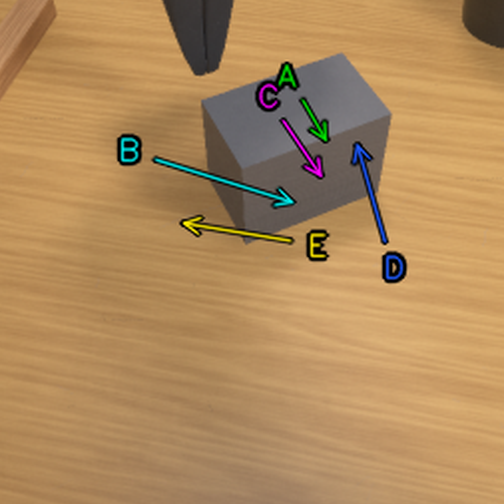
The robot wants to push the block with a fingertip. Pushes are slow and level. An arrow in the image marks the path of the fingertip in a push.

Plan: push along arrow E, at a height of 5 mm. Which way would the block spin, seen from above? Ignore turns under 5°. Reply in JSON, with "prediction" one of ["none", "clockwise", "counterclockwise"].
{"prediction": "clockwise"}
